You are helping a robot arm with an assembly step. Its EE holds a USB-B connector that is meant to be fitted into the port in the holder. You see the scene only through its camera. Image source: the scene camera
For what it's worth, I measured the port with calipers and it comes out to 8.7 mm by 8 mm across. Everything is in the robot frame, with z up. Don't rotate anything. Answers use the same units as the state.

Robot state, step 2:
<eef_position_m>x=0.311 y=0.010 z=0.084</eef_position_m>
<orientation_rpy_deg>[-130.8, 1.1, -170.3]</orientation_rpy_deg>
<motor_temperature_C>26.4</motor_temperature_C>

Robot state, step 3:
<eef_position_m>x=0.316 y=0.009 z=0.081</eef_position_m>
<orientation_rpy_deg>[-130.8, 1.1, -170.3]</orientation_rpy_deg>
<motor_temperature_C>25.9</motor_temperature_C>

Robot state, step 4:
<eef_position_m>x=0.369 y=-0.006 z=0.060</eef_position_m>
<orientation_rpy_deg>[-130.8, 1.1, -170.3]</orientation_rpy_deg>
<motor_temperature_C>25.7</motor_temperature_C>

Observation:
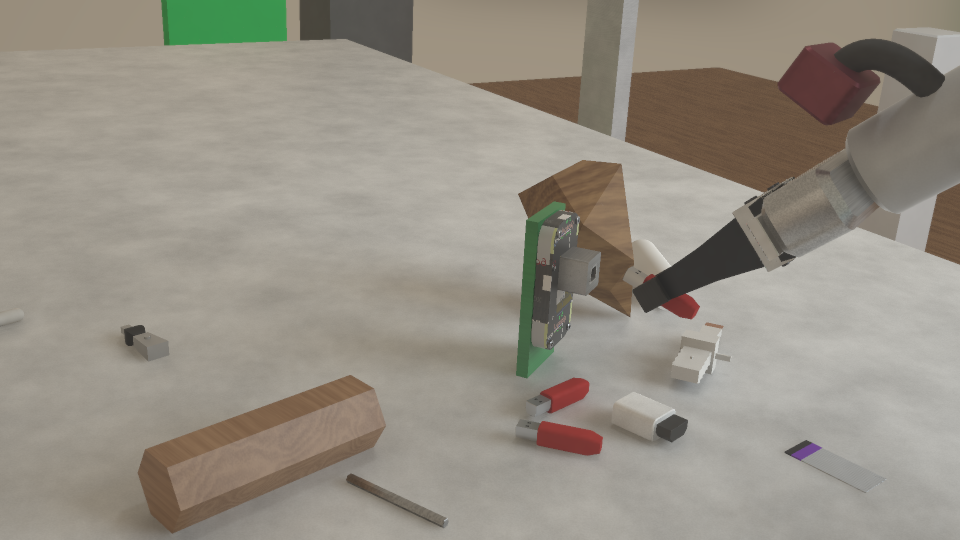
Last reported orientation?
[-130.8, 1.1, -170.3]

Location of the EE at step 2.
x=0.311 y=0.010 z=0.084

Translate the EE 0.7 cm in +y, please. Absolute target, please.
x=0.369 y=0.001 z=0.060
